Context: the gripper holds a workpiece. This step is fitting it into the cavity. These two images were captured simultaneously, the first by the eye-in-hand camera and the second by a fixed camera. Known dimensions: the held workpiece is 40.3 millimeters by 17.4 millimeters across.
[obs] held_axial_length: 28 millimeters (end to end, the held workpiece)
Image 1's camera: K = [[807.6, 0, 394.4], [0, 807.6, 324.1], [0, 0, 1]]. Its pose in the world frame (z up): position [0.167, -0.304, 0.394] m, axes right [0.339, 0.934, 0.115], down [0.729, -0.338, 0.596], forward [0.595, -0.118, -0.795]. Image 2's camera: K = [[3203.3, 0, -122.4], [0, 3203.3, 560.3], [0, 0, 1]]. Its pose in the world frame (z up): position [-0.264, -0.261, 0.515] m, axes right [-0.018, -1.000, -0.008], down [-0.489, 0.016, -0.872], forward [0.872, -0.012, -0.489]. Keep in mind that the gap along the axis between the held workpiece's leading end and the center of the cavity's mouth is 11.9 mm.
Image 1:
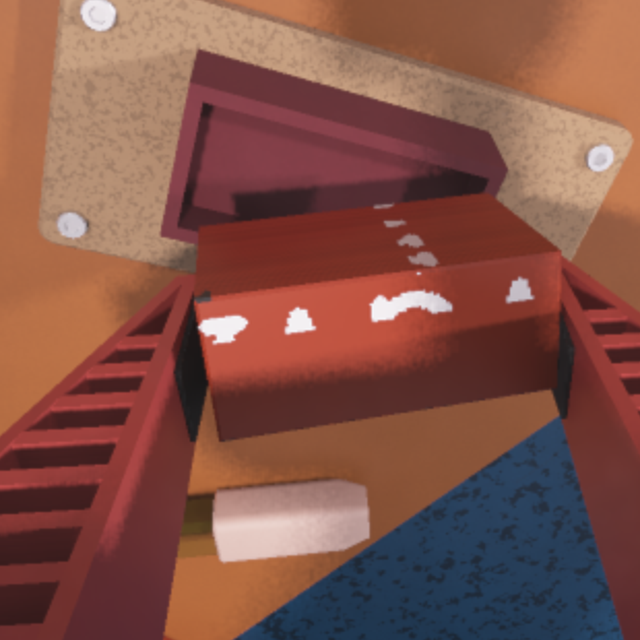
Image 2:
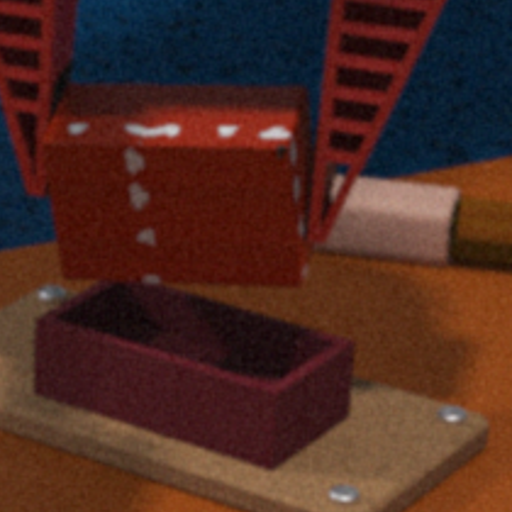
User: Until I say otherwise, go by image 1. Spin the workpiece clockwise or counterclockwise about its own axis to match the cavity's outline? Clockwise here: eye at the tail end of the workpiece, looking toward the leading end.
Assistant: Clockwise

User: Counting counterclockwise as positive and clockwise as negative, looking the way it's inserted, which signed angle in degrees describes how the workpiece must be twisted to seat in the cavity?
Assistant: -20.4°

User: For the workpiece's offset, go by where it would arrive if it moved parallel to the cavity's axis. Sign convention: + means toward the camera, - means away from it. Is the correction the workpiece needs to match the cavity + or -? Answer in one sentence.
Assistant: The correction is +.

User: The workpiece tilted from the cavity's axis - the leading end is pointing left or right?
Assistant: Left

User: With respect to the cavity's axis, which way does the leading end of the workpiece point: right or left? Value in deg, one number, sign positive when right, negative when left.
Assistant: -5.9

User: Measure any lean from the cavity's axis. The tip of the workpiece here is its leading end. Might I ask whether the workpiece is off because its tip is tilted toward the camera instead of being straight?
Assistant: No

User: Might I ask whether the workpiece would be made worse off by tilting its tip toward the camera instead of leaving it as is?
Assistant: No

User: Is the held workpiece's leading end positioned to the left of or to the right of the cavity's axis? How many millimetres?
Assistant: Right, 1.5 mm

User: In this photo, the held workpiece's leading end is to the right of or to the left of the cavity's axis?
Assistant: Right
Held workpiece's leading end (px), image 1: [352, 267]
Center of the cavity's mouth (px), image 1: [334, 203]
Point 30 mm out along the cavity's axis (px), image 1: [347, 320]
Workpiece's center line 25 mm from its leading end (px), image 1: [385, 337]
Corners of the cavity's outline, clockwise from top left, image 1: [202, 102], [489, 178], [442, 286], [176, 227]
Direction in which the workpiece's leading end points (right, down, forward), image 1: [-0.20, -0.39, 0.90]
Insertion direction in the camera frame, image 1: [-0.11, -0.60, 0.80]
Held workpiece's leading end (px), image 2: [191, 254]
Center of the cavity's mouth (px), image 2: [193, 330]
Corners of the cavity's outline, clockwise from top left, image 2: [53, 318], [120, 278], [336, 342], [272, 385]
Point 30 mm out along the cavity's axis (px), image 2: [201, 163]
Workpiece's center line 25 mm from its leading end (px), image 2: [176, 129]
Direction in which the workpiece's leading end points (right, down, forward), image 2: [0.16, 0.75, 0.64]
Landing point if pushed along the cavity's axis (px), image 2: [188, 319]
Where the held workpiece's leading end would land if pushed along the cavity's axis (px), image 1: [347, 225]

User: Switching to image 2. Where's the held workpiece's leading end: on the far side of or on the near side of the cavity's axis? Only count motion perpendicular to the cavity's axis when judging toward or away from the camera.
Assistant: Far side

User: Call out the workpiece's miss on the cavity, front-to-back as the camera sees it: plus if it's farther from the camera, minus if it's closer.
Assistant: +4.4 mm
